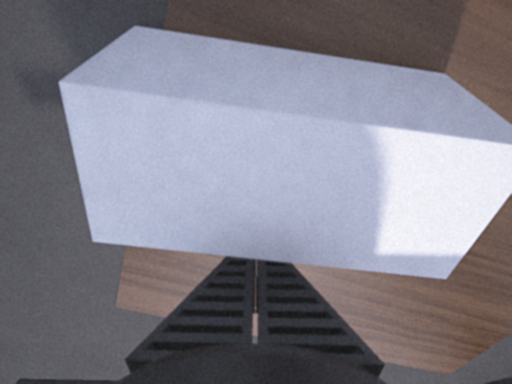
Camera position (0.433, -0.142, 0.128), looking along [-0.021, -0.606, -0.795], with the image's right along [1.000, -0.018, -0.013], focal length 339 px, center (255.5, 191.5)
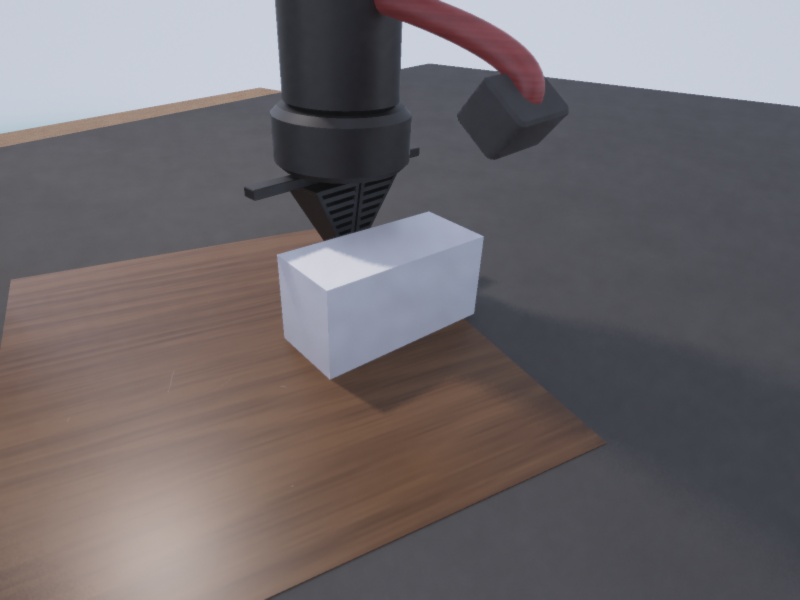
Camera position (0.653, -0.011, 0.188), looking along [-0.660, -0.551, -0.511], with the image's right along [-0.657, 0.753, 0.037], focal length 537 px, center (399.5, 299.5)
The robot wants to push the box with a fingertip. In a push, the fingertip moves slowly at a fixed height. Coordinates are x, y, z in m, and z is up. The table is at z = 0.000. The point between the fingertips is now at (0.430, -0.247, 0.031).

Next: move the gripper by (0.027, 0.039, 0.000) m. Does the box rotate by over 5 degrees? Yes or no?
Yes

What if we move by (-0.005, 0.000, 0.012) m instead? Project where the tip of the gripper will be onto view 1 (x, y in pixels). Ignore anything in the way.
(242, 275)

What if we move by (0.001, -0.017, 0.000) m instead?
(259, 278)

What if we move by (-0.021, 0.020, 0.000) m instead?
(201, 215)
